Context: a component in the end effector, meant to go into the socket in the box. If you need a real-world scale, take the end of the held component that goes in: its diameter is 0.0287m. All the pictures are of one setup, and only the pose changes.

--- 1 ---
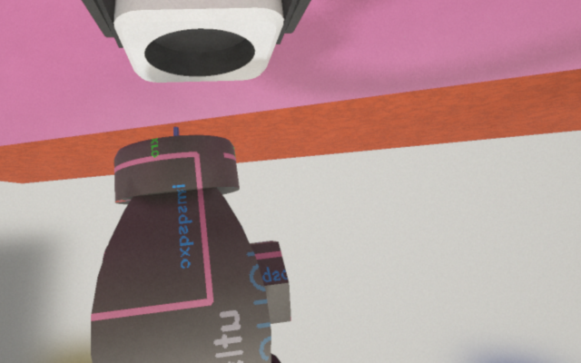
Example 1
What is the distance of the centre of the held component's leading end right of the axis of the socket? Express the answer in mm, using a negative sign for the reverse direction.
-6.7
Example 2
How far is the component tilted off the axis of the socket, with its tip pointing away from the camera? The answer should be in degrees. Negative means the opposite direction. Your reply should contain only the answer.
+1
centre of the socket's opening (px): (200, 55)
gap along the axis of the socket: 24.6 mm

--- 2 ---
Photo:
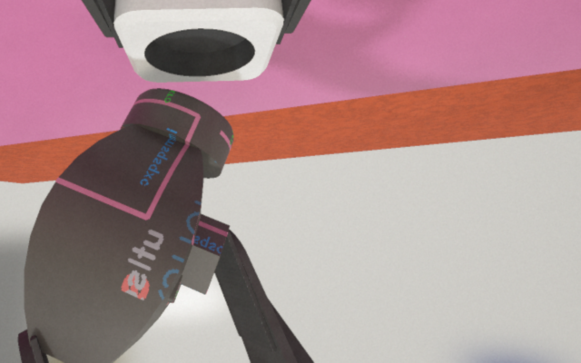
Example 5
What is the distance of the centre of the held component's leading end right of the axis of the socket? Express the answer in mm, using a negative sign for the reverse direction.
-4.0
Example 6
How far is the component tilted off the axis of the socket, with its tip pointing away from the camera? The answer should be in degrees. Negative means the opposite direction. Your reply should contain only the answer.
+9
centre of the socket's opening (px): (200, 55)
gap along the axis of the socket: 14.1 mm

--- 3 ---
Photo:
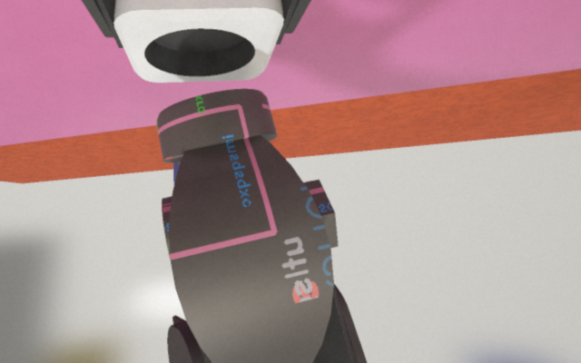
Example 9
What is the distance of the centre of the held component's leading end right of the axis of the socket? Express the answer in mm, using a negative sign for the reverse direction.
+2.5
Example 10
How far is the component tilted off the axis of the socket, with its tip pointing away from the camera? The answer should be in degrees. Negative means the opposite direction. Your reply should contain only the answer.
-4
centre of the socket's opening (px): (200, 55)
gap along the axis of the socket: 13.9 mm
